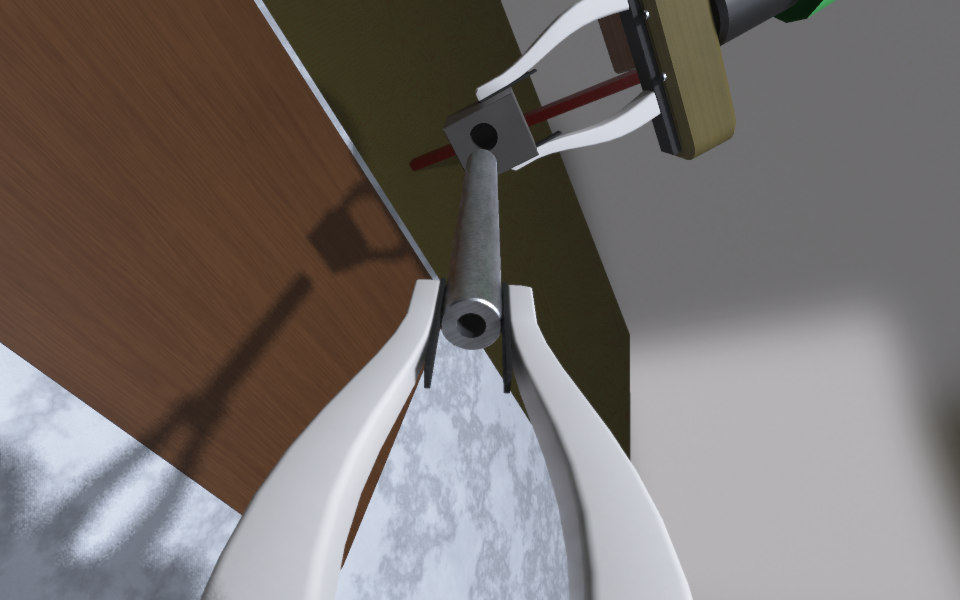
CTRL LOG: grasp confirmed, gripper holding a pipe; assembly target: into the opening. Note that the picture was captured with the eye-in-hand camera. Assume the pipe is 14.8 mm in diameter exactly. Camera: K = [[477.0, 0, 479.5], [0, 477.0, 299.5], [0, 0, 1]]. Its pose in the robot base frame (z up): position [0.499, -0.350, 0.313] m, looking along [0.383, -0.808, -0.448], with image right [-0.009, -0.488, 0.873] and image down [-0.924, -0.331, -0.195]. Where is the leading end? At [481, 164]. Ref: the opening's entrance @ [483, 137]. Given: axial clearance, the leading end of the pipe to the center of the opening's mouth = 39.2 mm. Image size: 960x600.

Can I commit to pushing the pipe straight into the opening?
No. Shift the pipe 4.3 mm up in the image. Then slide it straight in.
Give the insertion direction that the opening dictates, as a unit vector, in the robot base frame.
[0.80, -0.53, -0.27]
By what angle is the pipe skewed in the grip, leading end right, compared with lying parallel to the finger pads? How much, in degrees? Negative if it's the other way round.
0
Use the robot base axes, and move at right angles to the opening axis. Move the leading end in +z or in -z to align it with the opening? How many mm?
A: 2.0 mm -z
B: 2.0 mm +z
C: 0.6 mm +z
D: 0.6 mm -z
B
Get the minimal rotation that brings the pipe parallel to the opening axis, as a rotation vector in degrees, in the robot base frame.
[0, 0, 0]
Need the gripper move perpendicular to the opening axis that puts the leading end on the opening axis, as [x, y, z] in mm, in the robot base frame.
[2.5, 2.8, 2.0]
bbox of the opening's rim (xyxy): [469, 122, 497, 151]
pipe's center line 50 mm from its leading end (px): [479, 198]
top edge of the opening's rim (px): [483, 122]
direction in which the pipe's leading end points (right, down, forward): [0.02, -0.51, 0.86]
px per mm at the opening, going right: 1.8
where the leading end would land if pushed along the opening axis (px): [483, 145]
